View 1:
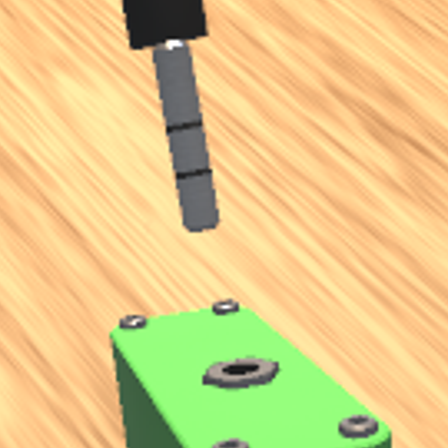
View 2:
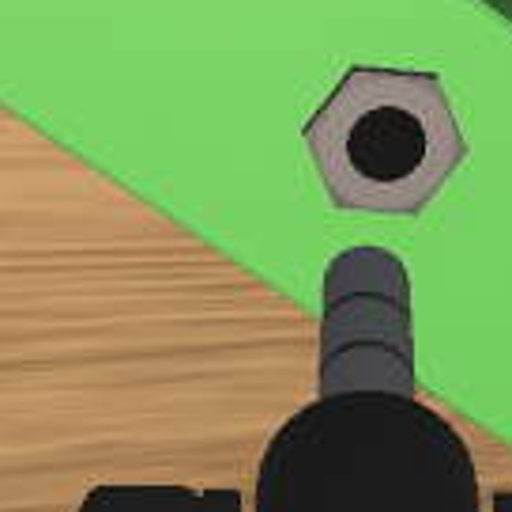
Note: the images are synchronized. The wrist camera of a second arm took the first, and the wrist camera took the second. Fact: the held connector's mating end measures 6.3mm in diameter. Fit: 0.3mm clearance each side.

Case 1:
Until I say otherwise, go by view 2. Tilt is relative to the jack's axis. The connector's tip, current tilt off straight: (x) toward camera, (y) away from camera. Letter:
y
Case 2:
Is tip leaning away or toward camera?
away
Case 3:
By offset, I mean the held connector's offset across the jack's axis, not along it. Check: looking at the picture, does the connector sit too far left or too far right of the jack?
Too far left
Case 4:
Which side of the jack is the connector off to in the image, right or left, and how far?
Left, 4.6 mm
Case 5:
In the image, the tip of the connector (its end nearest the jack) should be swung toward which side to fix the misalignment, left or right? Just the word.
left
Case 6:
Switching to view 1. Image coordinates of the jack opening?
(240, 369)
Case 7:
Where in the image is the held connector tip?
(203, 230)
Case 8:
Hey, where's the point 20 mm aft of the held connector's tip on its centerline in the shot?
(181, 107)
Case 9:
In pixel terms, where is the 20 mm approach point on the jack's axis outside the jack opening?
(229, 257)
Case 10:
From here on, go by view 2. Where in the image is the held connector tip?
(366, 280)
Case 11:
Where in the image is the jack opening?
(386, 144)
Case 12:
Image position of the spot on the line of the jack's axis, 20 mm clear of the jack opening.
(420, 242)
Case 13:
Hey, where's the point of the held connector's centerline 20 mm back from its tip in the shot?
(366, 410)
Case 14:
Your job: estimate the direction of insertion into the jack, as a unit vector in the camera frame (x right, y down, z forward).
[-0.10, -0.26, 0.96]
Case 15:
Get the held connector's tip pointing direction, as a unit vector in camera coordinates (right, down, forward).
[0.02, -0.24, 0.97]
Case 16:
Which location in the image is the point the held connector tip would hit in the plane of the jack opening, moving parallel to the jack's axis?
(332, 154)
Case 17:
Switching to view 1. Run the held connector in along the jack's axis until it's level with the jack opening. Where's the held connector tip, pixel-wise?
(218, 367)
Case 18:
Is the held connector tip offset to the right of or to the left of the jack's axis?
left
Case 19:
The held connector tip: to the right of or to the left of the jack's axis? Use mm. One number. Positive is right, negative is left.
-4.1
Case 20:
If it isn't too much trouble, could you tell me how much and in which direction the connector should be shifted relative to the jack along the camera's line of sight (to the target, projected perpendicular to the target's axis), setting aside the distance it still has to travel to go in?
2.3 mm toward the camera
